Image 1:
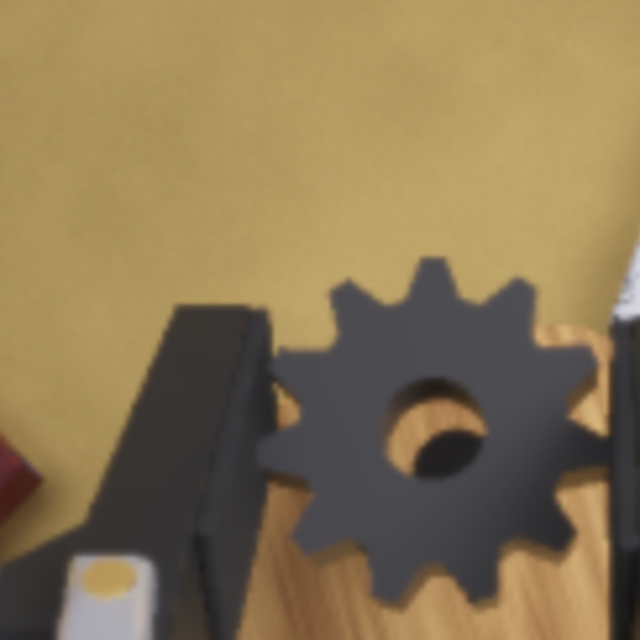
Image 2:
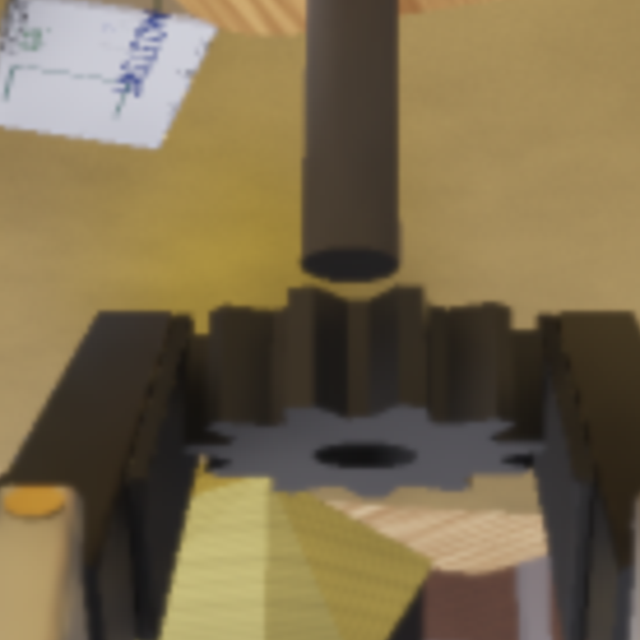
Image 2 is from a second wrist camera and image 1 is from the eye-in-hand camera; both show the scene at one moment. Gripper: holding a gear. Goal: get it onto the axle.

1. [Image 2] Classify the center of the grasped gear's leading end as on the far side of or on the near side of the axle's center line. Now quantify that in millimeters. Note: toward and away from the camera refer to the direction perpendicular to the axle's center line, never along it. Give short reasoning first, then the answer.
Leading end at [365, 345], axle at [350, 265]
Gap along the axis ≈ 7.9 mm
Pushed straight on, it lands at [365, 270]
Its miss has a component of 4.3 px to the far side
Scale that way ≈ 3.68 px/mm
Offset = 4.3 / 3.68 = 1.2 mm
Answer: far side, 1.2 mm
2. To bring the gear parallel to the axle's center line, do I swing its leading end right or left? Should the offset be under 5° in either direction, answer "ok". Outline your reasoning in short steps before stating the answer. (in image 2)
Leading end at [365, 345]
10 mm back along its center line: [365, 445]
If it were straight, that would be at [365, 445]
The difference has a component of 0.0 px left
At about 10.55 px/mm, that's 0.0 / 10.55 = 0.0 mm
Its tail end leans asin(0.0 / 10) = 0° that way
Answer: ok
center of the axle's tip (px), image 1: [457, 473]
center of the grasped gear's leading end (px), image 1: [439, 448]
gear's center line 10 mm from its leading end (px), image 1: [433, 430]
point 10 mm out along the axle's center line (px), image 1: [452, 457]
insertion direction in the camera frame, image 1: [0.02, 0.22, 0.97]
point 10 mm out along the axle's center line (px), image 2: [349, 362]
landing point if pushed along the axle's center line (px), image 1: [443, 462]
